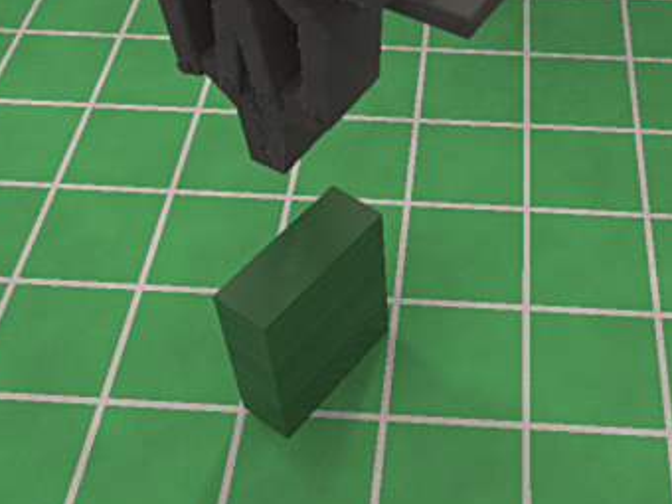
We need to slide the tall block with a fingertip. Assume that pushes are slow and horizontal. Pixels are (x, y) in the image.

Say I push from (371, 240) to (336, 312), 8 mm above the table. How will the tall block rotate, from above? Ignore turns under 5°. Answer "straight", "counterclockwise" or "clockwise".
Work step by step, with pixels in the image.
In the image, it goes mostly down.
The center of mass is at (310, 314). Projected to the push's height, it's at (316, 353).
The push's line passes through the center of mass.
Pushing down, through the center of mass, slides it with almost no turn.
Answer: straight
